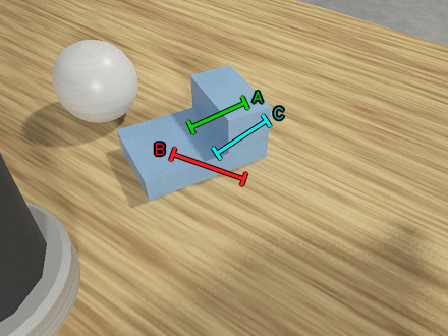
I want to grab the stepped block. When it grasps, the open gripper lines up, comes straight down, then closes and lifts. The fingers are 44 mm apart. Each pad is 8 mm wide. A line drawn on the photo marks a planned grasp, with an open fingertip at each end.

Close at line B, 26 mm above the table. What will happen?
The fingers miss it, and close on air.
